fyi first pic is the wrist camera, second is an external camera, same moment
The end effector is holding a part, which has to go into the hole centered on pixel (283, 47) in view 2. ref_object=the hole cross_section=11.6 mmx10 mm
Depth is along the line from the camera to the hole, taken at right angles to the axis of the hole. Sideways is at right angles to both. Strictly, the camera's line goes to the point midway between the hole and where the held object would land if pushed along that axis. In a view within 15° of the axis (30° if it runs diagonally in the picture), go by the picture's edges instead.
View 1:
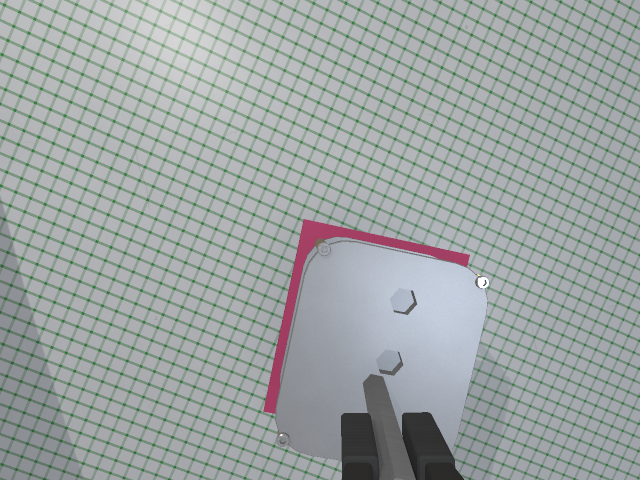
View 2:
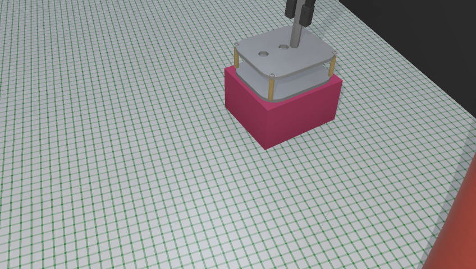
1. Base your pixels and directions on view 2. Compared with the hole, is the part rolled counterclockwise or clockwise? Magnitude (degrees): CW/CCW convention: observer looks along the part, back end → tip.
Counterclockwise, 0.6°
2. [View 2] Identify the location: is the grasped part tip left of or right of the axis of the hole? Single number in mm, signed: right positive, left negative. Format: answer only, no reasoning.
10
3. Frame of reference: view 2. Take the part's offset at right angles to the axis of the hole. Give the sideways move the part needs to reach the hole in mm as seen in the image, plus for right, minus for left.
-10 mm
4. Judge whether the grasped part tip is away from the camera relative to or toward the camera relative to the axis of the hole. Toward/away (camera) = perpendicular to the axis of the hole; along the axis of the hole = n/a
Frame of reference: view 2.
Away
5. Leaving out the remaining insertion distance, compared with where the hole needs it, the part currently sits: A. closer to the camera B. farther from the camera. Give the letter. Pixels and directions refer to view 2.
B
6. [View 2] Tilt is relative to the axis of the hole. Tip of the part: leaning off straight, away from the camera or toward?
Away
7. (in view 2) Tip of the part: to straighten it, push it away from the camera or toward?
Toward
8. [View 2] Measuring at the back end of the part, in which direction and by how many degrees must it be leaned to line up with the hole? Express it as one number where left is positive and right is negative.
+3.4°
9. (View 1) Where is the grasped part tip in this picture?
(374, 385)
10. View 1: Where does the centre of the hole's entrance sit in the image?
(389, 362)
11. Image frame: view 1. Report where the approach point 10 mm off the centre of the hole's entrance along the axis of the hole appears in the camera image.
(396, 374)
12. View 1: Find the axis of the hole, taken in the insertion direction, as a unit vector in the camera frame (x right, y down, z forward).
[-0.07, -0.05, 1.00]
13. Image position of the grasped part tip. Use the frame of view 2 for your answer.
(294, 45)
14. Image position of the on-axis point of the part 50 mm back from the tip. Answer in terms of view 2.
(302, 3)
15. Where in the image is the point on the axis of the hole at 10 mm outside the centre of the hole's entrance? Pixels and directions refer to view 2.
(284, 38)
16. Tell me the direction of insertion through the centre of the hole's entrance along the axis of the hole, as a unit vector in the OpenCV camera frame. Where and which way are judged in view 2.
[0.00, 0.72, 0.69]
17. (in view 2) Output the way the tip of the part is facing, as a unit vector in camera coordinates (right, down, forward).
[-0.05, 0.65, 0.76]
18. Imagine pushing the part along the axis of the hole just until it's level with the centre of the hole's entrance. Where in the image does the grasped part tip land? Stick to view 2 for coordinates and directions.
(294, 46)
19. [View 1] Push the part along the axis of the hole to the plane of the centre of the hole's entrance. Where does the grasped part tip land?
(374, 384)
